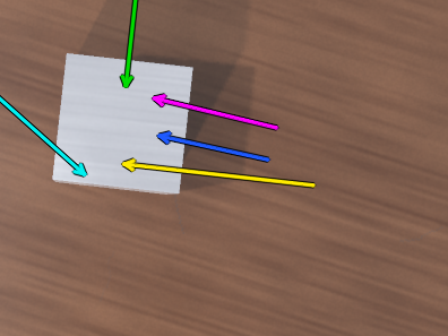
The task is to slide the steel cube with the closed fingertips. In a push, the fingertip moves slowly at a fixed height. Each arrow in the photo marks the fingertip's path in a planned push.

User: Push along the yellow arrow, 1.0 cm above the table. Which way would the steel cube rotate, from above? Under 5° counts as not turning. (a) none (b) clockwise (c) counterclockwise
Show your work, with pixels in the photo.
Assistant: The push goes from (313, 185) to (124, 164).
In the photo, it goes mostly left.
The center of mass is at (119, 128).
The push's line passes below the center of mass.
Pushing left, below the center of mass, turns it clockwise.
Answer: b
